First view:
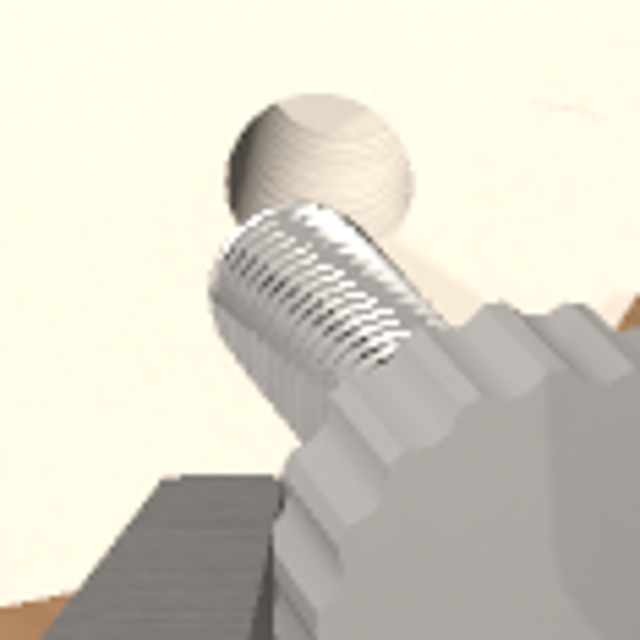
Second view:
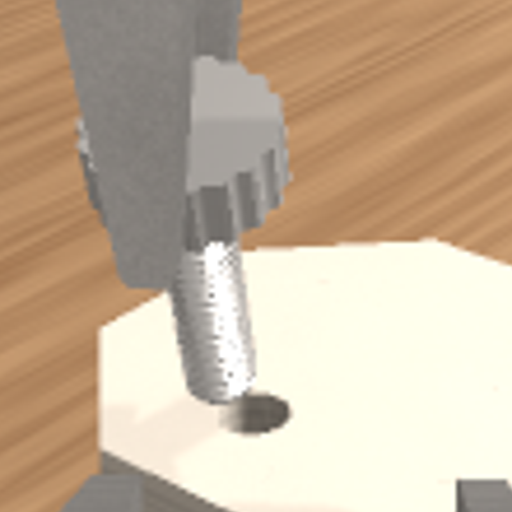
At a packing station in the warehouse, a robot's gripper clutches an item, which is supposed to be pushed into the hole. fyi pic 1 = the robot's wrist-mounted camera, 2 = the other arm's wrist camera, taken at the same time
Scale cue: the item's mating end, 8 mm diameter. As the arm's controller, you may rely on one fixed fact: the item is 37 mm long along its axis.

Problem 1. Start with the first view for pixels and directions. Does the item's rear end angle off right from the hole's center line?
Yes
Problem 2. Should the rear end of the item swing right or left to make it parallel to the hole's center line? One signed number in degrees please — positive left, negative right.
19
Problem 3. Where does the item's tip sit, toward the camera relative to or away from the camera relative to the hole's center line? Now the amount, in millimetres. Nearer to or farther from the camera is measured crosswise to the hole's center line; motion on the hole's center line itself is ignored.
Away, 3.6 mm
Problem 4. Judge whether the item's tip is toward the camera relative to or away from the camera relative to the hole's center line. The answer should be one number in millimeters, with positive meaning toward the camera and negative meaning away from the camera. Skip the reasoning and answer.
-3.6
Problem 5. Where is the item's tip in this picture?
(291, 284)
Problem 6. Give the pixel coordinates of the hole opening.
(319, 183)
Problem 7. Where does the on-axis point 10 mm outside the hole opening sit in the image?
(306, 255)
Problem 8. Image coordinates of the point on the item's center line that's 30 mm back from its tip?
(507, 543)
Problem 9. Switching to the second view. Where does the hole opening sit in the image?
(252, 413)
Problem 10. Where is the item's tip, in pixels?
(221, 378)
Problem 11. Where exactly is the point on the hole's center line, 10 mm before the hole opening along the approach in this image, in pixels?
(250, 333)
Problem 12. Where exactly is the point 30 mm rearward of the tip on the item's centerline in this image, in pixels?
(189, 178)
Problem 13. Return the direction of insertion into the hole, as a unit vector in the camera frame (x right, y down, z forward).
[-0.01, 0.88, 0.48]
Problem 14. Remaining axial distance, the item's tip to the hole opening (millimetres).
3.6 mm
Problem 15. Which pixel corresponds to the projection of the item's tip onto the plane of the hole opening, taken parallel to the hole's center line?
(222, 406)
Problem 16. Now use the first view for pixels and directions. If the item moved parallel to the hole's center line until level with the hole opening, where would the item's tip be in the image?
(296, 257)
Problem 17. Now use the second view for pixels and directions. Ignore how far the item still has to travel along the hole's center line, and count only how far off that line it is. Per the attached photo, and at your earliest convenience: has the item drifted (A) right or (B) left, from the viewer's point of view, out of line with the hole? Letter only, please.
B
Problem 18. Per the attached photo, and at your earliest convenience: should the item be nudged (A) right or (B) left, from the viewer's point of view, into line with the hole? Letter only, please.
A
